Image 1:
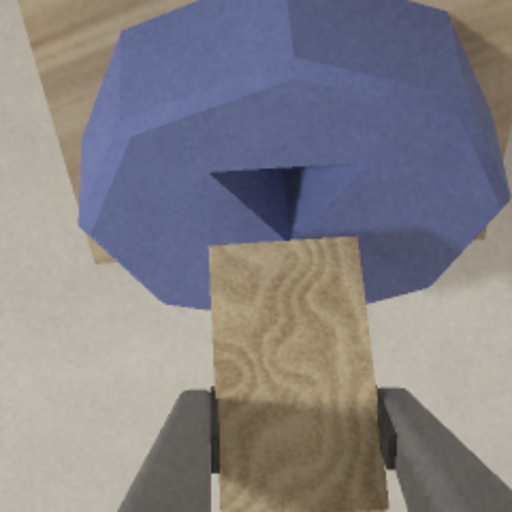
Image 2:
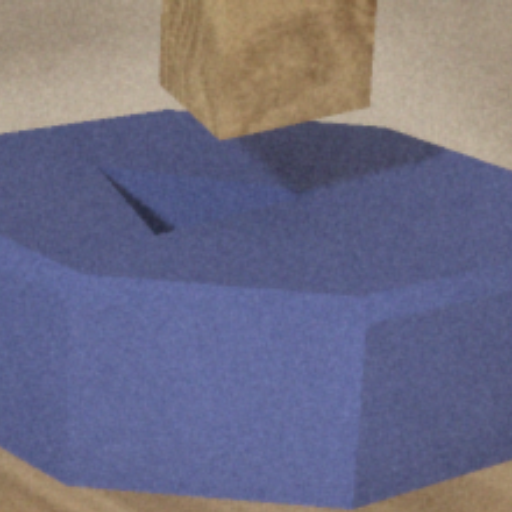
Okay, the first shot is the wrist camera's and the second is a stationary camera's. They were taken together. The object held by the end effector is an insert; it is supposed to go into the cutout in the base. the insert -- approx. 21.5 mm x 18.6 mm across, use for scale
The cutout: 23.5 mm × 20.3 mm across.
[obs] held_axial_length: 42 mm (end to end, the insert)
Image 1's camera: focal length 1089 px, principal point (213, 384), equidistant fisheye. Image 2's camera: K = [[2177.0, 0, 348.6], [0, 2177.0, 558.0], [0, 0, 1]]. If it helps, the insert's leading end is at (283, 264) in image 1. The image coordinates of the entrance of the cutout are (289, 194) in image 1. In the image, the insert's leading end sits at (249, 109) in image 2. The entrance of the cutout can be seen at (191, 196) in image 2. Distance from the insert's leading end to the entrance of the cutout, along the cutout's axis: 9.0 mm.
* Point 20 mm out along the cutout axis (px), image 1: (299, 309)
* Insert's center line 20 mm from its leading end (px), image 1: (293, 384)
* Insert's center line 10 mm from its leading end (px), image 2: (254, 6)
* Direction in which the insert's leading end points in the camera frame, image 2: [-0.07, 0.90, 0.43]
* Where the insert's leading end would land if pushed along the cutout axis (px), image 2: (245, 199)
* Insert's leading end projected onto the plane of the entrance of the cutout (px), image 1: (279, 215)
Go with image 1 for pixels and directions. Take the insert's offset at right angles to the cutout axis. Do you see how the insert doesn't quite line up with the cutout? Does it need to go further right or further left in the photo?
It needs to go further right.
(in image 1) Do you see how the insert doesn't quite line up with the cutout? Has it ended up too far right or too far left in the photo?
It's ended up too far left.
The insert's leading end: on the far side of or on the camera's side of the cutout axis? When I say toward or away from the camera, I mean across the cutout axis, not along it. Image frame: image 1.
Far side
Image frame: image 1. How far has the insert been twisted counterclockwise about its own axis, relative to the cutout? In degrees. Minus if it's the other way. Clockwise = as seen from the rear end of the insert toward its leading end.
0
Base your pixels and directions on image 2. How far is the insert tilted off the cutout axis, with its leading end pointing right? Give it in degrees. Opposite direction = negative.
0
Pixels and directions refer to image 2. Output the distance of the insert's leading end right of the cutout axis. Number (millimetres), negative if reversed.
+5.4
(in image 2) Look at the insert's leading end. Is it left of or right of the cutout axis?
Right
